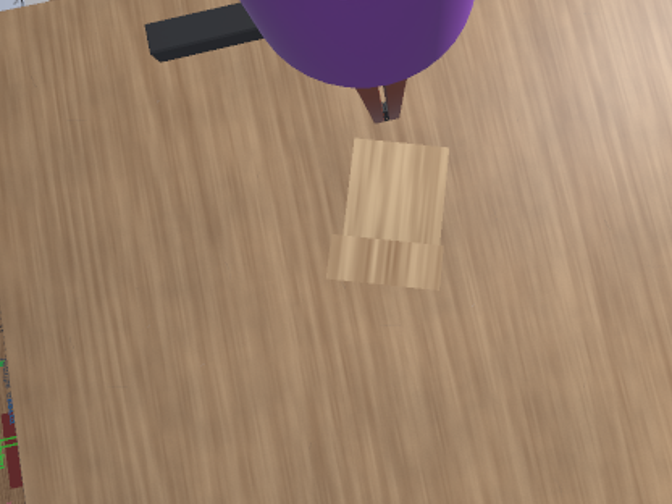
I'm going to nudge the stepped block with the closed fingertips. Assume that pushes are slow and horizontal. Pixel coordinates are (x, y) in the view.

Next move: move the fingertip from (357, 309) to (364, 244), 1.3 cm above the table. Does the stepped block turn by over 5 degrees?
Yes

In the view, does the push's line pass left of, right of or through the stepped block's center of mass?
Left of it

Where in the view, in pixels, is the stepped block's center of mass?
(391, 235)

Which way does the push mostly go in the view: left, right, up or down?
up
